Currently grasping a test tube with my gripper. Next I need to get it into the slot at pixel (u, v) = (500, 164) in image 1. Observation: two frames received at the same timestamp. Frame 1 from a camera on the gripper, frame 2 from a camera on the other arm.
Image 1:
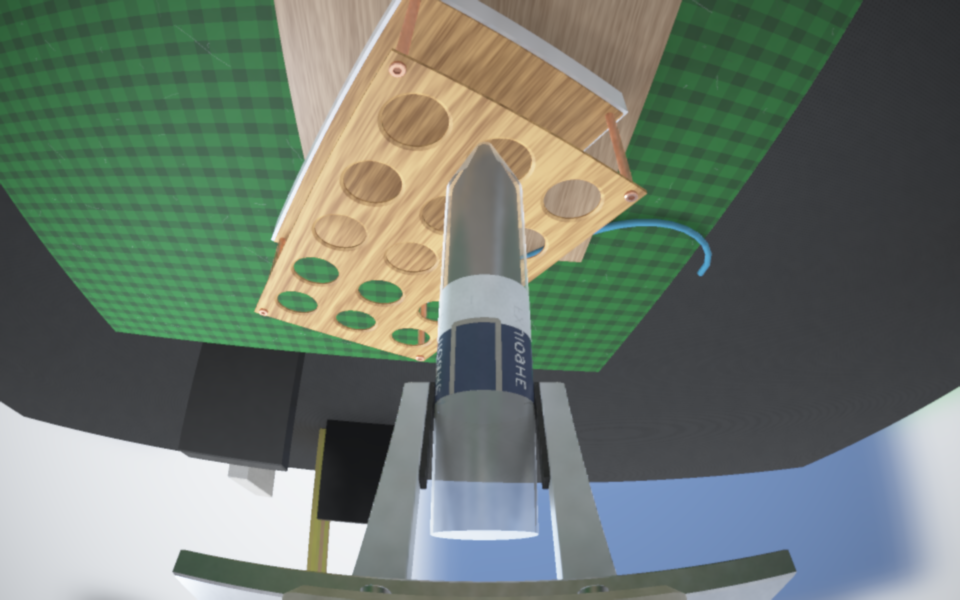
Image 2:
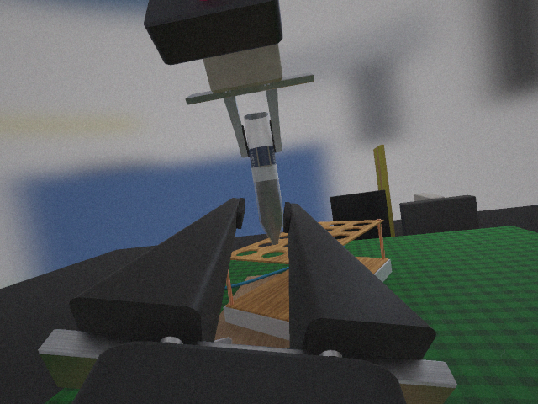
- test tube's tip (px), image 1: (484, 148)
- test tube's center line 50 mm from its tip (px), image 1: (484, 255)
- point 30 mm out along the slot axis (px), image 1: (501, 217)
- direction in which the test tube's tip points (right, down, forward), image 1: [0.00, -0.85, 0.53]
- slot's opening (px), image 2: (272, 253)
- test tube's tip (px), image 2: (275, 244)
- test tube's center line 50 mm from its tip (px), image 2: (268, 196)
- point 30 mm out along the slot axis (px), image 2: (268, 227)
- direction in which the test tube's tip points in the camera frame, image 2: [0.15, 0.99, 0.06]
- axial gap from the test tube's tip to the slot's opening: 15 mm
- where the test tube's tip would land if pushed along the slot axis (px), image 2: (277, 258)
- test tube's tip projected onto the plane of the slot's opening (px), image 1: (484, 123)

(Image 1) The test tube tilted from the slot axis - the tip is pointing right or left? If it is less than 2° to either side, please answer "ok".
ok

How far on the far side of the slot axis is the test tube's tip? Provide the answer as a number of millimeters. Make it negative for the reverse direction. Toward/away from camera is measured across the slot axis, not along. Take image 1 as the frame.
-22

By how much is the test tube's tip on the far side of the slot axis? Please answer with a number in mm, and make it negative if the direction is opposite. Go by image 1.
-22

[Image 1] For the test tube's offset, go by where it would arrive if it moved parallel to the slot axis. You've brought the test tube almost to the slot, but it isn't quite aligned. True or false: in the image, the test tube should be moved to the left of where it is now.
False

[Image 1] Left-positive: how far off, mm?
6 mm

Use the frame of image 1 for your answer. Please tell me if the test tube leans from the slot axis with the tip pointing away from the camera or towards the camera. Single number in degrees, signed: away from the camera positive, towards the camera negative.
0.0

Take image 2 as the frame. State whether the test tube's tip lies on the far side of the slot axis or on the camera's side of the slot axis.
camera's side

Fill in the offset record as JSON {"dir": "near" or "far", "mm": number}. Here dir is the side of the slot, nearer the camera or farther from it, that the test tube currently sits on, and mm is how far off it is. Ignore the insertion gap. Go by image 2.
{"dir": "near", "mm": 22}

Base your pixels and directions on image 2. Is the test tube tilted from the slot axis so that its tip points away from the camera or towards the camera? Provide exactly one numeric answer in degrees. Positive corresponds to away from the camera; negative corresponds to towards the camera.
0.0

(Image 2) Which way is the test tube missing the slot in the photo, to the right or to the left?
It's missing it to the right.
